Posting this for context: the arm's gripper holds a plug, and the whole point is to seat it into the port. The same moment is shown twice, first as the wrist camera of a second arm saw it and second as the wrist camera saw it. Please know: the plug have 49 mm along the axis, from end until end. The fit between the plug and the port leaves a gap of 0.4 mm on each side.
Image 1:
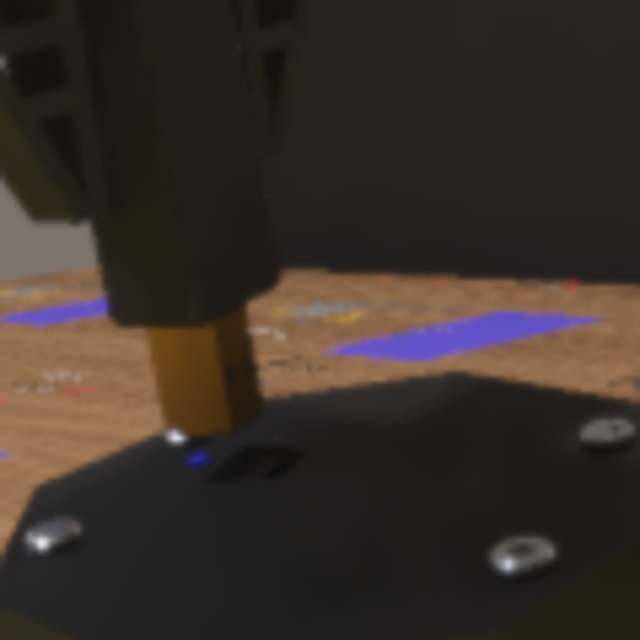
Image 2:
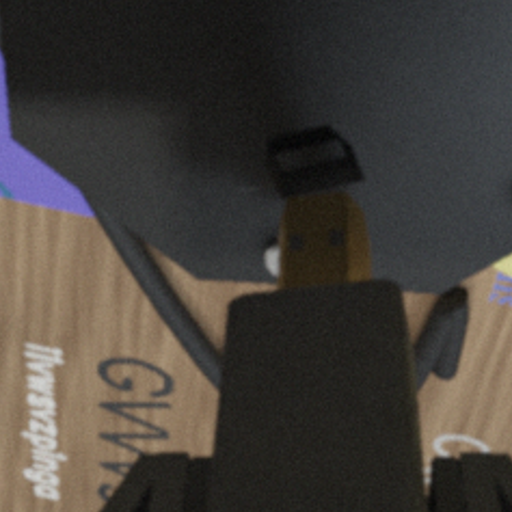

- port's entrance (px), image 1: (259, 463)
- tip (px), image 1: (219, 422)
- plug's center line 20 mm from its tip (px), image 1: (182, 225)
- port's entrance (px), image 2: (310, 161)
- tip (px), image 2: (323, 220)
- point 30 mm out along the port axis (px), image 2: (305, 462)
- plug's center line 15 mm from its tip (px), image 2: (322, 360)
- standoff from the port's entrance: 0.0044 m
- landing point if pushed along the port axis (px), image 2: (323, 186)
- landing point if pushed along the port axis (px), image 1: (227, 463)

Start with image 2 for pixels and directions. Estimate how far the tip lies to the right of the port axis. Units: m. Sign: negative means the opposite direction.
0.0012

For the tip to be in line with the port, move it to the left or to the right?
left

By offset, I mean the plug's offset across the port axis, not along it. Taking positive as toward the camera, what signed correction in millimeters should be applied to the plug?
+3.3 mm

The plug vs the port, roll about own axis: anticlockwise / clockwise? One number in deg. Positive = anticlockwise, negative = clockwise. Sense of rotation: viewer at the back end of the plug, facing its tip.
-8

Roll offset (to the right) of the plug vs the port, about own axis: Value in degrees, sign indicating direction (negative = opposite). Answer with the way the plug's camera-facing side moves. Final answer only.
8

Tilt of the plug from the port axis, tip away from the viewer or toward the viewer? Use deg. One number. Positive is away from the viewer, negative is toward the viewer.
0

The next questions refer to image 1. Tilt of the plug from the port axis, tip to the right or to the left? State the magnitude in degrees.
0 deg

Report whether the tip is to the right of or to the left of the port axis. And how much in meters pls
0.0031 m left
